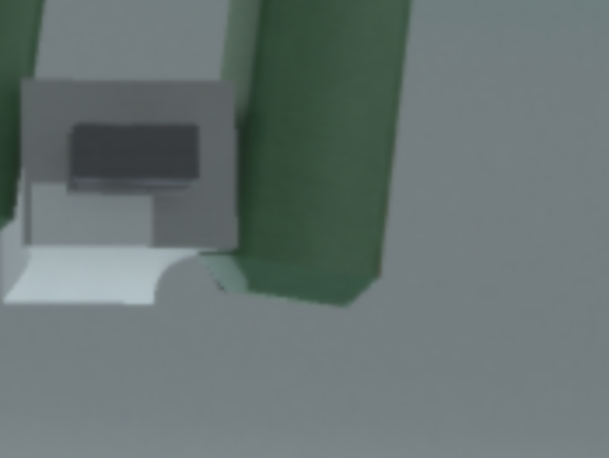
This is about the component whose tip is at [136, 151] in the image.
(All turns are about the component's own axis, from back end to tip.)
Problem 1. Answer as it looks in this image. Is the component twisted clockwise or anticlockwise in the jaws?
Anticlockwise
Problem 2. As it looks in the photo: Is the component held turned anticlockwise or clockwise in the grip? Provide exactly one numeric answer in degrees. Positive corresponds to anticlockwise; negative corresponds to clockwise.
8
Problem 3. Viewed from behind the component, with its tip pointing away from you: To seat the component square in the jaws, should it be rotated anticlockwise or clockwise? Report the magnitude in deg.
8 deg anticlockwise
